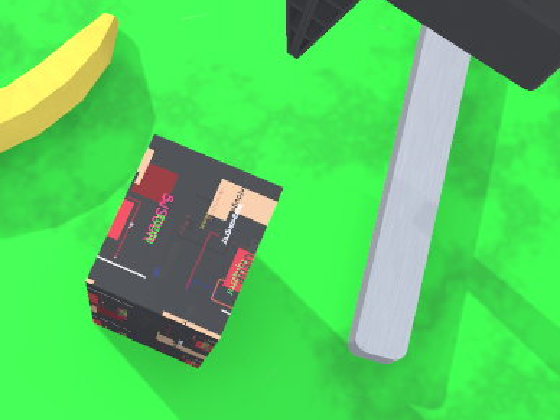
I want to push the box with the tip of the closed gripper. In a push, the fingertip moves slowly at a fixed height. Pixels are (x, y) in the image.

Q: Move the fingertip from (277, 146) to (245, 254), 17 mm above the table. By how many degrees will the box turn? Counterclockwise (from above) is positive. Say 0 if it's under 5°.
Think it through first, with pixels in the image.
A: In the image, it goes mostly down.
The center of mass is at (178, 262). Projected to the push's height, it's at (174, 276).
The push's line passes right of the center of mass.
Pushing down, right of the center of mass, turns it clockwise.
Answer: -16
